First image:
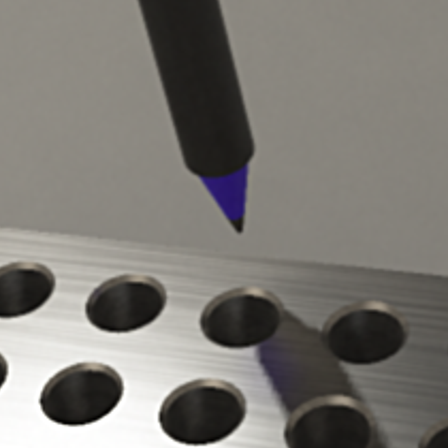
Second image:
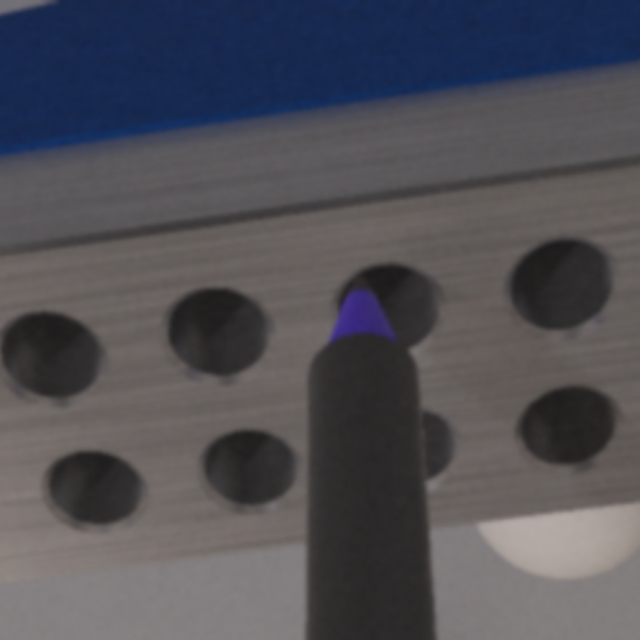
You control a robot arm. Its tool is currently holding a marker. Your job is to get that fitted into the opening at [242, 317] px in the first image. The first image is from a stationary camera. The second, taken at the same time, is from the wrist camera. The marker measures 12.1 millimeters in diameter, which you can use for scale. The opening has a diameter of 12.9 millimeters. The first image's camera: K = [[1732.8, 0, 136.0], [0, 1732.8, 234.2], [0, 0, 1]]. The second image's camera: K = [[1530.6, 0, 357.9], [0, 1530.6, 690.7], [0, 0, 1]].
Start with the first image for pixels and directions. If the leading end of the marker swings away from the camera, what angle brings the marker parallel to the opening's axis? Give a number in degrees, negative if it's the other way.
-2
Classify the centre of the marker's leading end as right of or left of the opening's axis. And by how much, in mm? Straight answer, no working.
Right, 2.7 mm
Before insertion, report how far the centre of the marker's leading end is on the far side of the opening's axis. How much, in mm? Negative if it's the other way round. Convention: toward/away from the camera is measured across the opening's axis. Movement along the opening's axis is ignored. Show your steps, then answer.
The first image: leading end at (239, 230), opening at (242, 317)
The second image: leading end at (360, 280), opening at (388, 314)
Let g be the gap along the axis, d the offset away from the first image's camera, and s the offset to the right in the first image
s ≈ 2.7 mm
In the first image it looks 14.7 mm out along the axis: 0.71 g + 0.7 d = 14.7
In the second image it looks -4.1 mm out along the axis: 0.54 g - 0.74 d - 0.41 s = -4.1
Solving: g = 9.7 mm, d = 11.1 mm
So: 11.1
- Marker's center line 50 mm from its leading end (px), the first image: (179, 2)
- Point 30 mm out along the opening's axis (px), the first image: (213, 187)
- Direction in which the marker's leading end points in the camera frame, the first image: [0.23, 0.70, 0.68]
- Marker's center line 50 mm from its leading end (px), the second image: (369, 585)
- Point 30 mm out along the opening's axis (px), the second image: (400, 461)
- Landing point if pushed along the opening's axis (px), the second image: (357, 237)
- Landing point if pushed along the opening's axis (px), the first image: (248, 271)
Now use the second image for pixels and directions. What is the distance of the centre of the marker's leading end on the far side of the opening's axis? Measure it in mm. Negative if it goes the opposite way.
-10.9
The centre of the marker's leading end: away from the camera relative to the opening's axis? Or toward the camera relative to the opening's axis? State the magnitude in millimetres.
Toward, 10.9 mm
